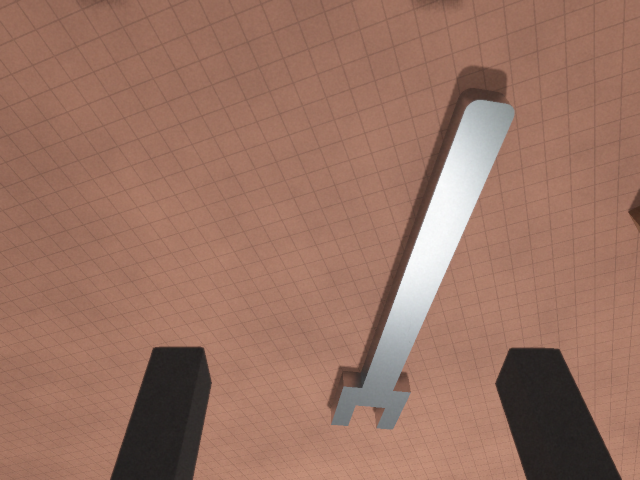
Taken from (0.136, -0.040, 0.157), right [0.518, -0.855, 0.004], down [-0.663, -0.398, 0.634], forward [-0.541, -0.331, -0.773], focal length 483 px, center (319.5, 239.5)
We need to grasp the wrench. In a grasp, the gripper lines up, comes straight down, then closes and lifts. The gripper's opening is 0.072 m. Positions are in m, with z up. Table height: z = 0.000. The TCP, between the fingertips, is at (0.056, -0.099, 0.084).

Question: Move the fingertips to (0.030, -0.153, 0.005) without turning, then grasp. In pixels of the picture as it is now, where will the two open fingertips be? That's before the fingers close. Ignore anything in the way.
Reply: (331, 282) and (494, 283)

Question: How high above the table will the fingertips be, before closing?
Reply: 0.005 m

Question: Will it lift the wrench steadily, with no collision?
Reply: Yes

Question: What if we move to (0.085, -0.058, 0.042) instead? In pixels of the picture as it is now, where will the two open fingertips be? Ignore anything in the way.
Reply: (135, 113) and (418, 115)

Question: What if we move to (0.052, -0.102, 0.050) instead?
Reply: (234, 279) and (467, 280)
